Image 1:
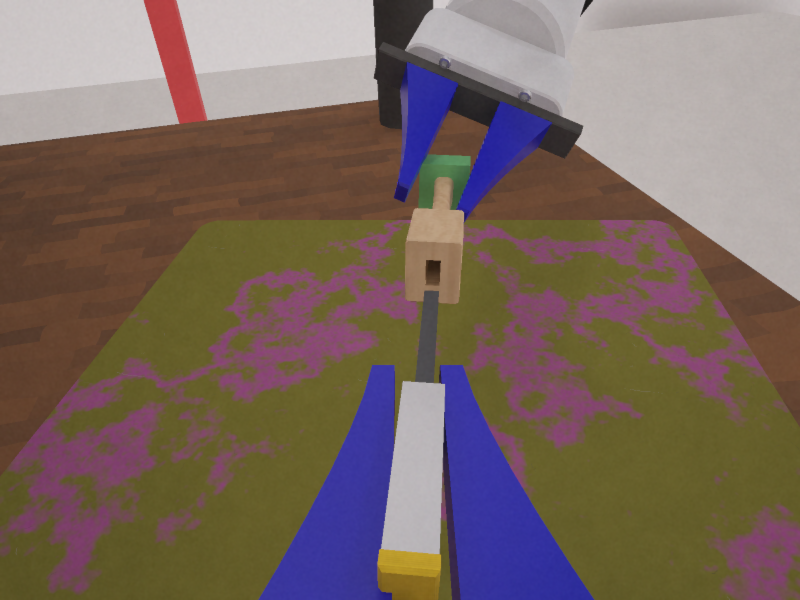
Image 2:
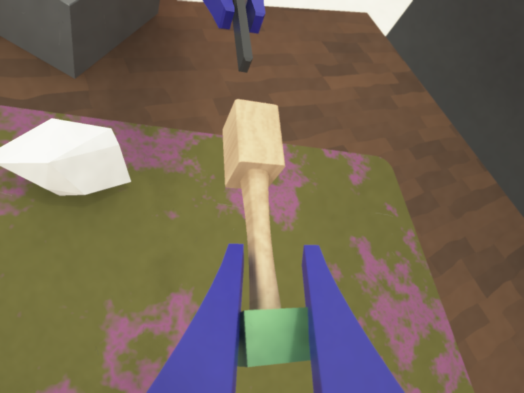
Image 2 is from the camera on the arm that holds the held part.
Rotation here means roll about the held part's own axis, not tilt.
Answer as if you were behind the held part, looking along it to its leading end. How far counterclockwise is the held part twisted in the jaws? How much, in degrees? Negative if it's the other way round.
-19
